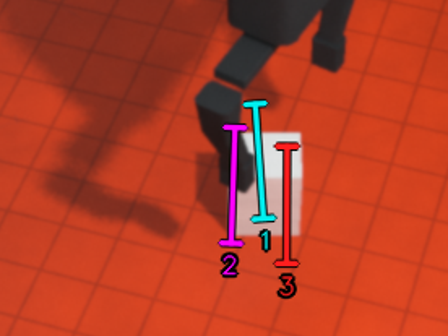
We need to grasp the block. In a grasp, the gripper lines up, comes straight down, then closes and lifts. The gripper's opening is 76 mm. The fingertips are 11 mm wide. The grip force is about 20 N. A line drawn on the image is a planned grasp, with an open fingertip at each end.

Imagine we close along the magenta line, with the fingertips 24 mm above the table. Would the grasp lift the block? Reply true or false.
true
